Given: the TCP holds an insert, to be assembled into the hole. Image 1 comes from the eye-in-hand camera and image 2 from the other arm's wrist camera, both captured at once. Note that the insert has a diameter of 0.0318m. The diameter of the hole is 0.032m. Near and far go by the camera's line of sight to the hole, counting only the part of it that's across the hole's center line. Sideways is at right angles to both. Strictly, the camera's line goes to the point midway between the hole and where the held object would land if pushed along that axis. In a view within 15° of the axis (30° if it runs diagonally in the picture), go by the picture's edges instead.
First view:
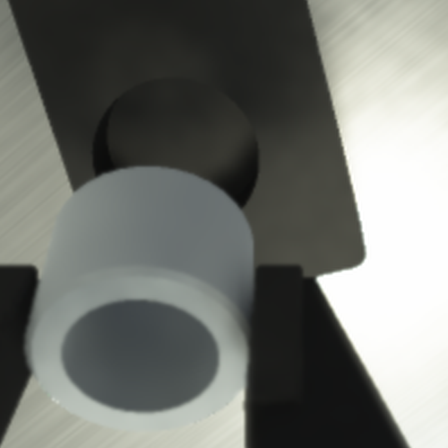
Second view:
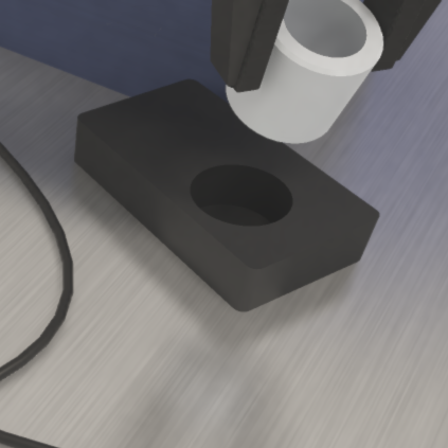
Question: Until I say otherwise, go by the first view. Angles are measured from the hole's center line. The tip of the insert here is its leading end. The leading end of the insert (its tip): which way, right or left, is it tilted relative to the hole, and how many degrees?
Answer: Left, 10°
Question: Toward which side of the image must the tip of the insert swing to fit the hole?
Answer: Right
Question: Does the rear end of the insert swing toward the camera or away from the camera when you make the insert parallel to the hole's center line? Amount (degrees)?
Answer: 15 deg toward
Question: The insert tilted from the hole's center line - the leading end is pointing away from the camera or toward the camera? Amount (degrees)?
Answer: 15 deg toward
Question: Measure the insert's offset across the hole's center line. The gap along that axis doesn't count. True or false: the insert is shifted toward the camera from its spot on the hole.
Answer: False
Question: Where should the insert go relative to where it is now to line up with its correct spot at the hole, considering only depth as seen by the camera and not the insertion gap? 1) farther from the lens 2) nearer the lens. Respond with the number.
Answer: 2
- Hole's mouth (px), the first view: (176, 159)
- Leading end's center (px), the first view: (153, 249)
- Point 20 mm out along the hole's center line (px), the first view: (162, 189)
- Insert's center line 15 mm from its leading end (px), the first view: (146, 311)
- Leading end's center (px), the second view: (280, 97)
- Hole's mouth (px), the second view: (241, 194)
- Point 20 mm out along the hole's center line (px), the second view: (256, 137)
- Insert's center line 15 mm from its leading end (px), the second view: (306, 55)
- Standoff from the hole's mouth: 35.7 mm
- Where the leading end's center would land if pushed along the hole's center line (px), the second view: (250, 203)
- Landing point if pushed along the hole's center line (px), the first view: (179, 186)
